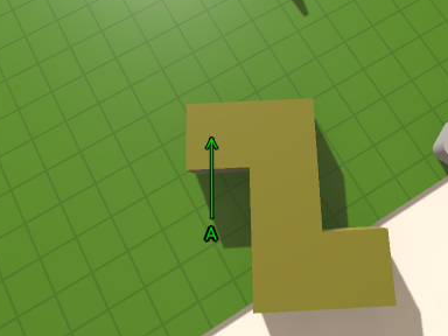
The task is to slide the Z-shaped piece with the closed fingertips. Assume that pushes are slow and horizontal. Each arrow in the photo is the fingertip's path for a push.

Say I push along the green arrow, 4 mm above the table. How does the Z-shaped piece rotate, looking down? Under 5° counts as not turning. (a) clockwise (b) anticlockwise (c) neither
a
